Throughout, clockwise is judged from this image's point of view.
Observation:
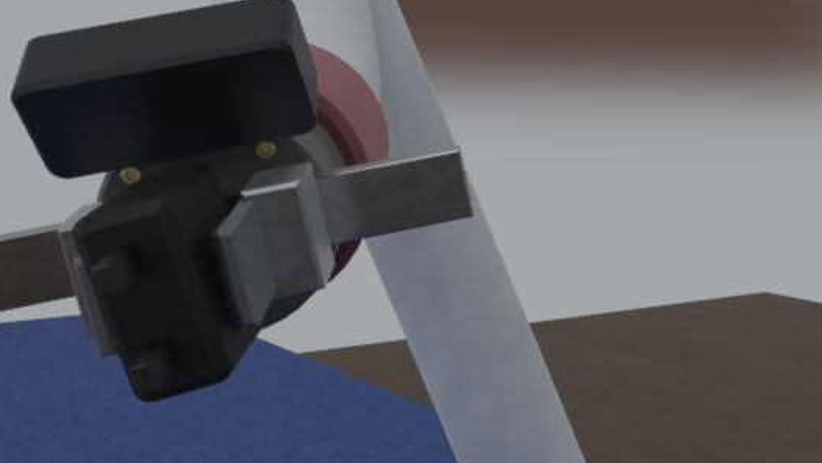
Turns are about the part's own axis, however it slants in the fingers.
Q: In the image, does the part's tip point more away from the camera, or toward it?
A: Toward

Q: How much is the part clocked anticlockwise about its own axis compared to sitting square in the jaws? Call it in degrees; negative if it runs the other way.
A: 6
